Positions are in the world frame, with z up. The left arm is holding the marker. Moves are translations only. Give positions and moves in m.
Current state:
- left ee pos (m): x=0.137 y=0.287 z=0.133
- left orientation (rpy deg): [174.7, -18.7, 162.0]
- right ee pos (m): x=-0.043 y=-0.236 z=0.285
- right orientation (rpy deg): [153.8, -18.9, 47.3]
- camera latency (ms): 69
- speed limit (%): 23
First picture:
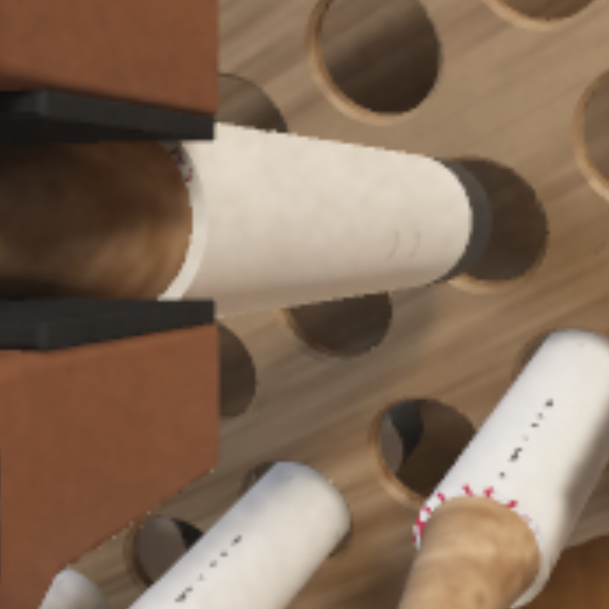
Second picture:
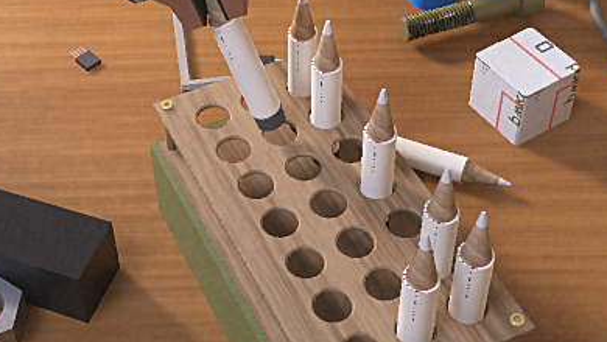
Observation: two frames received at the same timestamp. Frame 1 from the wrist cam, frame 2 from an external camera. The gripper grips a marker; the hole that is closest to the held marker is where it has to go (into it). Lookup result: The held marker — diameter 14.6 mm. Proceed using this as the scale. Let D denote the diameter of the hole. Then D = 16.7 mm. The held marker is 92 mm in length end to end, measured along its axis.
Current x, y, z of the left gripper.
x=0.137 y=0.287 z=0.133

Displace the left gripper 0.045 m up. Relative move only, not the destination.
x=0.000 y=0.000 z=0.045

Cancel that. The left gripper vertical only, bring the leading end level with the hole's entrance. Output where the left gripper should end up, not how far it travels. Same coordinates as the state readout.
x=0.137 y=0.287 z=0.124
